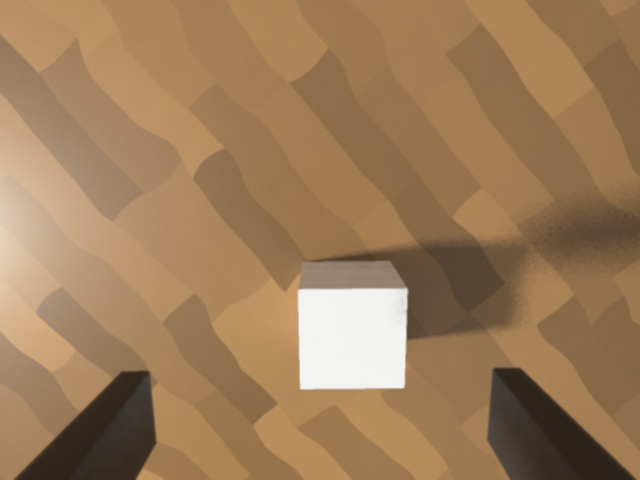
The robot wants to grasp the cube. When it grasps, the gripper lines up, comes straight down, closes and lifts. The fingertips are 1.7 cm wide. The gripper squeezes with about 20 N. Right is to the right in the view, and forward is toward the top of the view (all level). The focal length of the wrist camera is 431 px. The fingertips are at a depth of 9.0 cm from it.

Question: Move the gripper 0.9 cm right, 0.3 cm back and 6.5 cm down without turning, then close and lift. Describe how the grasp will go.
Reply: It's held firmly, and lifts cleanly.

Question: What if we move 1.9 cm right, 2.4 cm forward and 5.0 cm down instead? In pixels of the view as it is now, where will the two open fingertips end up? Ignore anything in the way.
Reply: [268, 243] and [493, 241]

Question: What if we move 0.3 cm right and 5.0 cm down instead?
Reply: [219, 316] and [437, 314]

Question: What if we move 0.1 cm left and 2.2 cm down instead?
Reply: [182, 358] and [454, 356]

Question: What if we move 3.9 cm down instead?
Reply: [203, 330] and [438, 328]

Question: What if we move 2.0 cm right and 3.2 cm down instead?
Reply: [268, 341] and [517, 339]

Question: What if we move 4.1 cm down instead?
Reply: [204, 328] and [437, 326]

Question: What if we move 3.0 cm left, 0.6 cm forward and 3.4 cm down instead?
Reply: [91, 319] and [339, 317]
